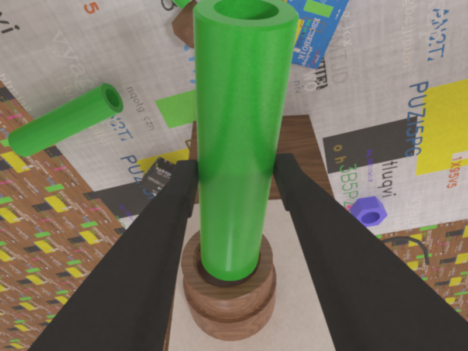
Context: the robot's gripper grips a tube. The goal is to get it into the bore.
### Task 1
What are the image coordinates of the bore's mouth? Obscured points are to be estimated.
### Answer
(226, 256)
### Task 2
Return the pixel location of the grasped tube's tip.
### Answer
(229, 254)
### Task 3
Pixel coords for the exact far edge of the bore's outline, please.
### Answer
(223, 231)
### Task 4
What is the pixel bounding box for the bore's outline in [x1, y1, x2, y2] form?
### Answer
[195, 230, 258, 285]
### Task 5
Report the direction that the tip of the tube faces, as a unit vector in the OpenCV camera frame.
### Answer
[-0.05, 0.73, 0.68]
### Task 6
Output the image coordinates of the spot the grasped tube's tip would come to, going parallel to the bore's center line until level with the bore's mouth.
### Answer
(230, 259)
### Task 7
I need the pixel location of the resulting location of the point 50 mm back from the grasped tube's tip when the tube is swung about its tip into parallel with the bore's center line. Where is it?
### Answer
(220, 173)
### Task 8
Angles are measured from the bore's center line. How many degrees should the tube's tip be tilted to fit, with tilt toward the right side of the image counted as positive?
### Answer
6°
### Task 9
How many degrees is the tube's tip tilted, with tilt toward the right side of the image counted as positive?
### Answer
-6°
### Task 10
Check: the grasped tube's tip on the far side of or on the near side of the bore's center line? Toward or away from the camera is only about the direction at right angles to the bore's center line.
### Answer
near side
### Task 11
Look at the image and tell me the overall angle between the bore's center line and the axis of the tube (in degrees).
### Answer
6°
